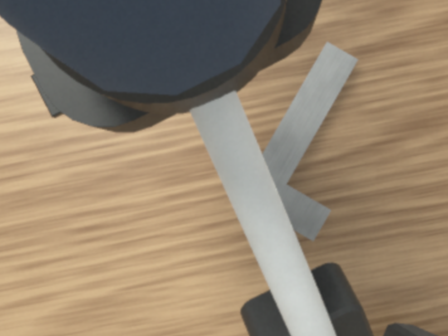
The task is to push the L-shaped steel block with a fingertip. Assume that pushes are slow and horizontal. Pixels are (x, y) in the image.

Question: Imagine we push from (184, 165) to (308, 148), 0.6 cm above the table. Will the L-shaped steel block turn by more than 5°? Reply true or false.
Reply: true
